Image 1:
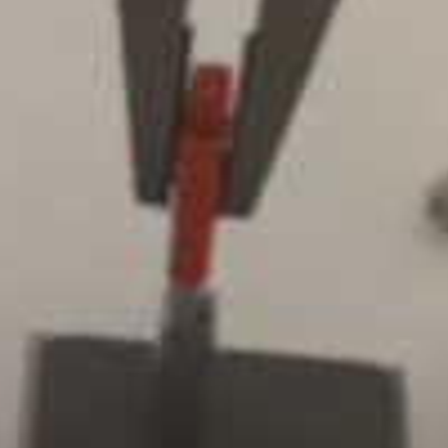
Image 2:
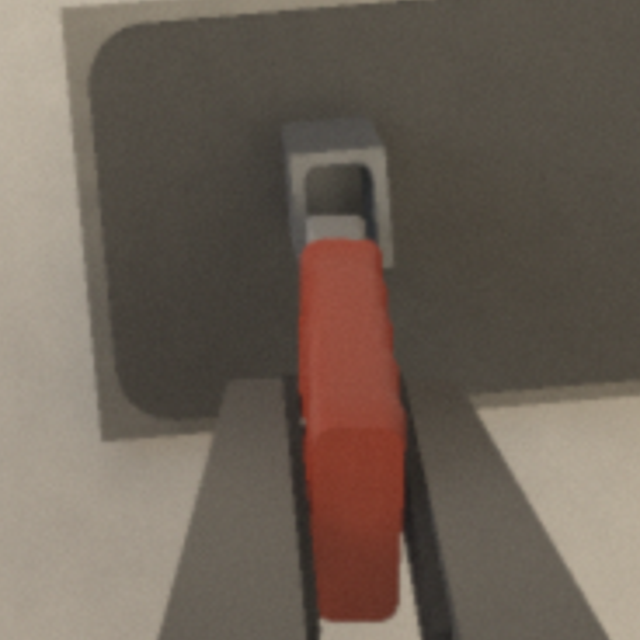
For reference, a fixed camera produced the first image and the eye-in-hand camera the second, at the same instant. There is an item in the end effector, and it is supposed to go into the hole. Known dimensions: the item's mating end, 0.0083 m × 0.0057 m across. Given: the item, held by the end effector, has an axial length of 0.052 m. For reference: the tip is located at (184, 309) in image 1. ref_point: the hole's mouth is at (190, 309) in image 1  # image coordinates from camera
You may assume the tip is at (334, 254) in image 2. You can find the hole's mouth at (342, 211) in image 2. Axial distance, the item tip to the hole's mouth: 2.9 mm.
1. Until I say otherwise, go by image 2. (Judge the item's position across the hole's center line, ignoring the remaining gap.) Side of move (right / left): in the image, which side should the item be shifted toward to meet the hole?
Right
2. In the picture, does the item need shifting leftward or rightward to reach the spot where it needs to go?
It needs shifting rightward.
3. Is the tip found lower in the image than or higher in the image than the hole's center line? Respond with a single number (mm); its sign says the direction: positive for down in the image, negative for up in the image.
3.7
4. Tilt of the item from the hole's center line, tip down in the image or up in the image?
Up
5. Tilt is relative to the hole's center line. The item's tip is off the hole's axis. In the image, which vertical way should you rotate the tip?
Down
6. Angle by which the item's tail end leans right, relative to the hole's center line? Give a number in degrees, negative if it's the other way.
-1.5
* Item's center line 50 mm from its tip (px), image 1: (206, 111)
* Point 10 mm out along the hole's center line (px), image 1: (197, 264)
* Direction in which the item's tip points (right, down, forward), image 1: [0.01, 0.58, 0.81]
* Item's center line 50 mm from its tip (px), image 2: (355, 510)
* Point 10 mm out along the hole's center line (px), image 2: (348, 229)
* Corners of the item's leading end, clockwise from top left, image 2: (306, 215), (363, 216), (361, 292), (305, 291)
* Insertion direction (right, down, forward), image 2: [0.00, -0.10, 1.00]
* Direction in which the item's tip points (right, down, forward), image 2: [0.03, -0.30, 0.95]
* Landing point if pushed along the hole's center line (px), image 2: (332, 248)
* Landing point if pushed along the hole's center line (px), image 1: (182, 322)
